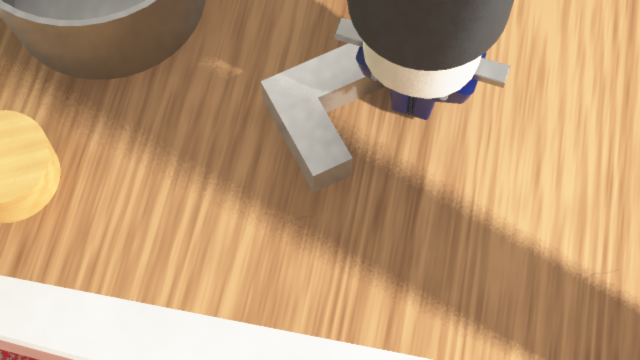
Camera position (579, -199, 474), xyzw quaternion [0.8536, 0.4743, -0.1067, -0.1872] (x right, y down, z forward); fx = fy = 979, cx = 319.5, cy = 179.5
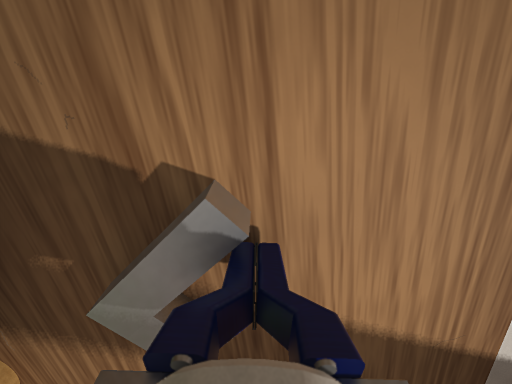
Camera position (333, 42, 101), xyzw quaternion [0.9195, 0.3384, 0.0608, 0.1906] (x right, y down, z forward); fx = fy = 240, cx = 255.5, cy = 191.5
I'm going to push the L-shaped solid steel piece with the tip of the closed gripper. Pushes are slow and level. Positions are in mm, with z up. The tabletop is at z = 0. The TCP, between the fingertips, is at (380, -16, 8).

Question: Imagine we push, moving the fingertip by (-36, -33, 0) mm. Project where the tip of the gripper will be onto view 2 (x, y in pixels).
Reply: (155, 262)

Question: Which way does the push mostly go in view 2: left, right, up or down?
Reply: left

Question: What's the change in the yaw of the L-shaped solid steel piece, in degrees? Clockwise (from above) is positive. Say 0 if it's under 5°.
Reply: -40

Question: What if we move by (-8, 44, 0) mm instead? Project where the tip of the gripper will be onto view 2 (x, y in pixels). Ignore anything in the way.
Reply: (309, 186)

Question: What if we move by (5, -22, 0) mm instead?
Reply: (235, 292)

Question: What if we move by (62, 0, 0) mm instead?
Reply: (344, 321)

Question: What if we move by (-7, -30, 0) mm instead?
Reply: (207, 288)
